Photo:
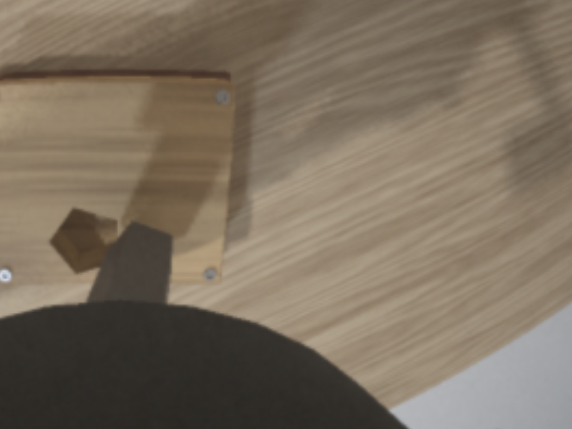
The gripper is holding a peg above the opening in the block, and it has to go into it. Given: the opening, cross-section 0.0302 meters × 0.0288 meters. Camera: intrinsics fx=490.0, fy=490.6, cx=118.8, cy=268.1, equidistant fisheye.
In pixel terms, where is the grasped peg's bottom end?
(142, 252)
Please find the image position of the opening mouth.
(86, 241)
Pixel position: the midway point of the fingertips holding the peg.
(119, 322)
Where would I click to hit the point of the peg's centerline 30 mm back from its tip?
(133, 289)
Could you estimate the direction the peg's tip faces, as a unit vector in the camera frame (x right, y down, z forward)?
[0.15, -0.44, 0.89]
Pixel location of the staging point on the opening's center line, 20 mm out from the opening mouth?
(83, 262)
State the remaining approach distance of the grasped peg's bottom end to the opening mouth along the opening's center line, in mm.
12.3 mm
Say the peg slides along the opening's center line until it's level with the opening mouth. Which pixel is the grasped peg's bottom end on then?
(141, 240)
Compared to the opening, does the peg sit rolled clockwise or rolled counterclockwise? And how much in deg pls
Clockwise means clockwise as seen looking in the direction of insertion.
0 degrees
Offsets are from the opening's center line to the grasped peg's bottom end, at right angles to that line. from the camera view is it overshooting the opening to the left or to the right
to the right
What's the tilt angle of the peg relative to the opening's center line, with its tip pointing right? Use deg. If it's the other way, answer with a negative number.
+8
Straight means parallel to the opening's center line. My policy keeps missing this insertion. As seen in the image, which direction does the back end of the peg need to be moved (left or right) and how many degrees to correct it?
Right, 8 degrees
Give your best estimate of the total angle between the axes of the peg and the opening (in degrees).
9 degrees
